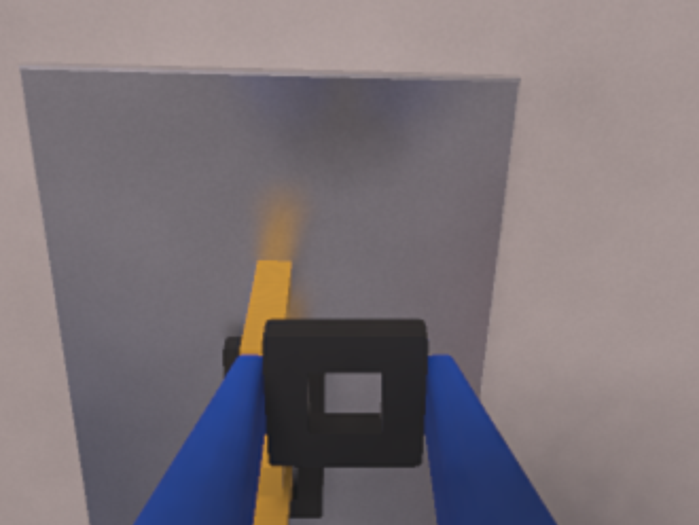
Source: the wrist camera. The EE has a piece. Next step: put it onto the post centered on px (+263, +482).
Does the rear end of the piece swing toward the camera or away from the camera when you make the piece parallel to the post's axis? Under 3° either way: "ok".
ok
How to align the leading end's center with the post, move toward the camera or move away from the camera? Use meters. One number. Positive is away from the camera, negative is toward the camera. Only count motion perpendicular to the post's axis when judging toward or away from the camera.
0.0408
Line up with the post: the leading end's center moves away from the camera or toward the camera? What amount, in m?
0.0408 m away
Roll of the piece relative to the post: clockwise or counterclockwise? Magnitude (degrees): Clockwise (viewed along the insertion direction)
2° counterclockwise
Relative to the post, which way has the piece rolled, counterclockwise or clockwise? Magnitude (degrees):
2° counterclockwise
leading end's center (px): (345, 384)
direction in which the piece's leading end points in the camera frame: [0.00, -0.45, 0.89]
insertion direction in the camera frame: [0.00, -0.46, 0.89]
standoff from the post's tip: 0.0236 m
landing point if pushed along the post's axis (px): (345, 299)
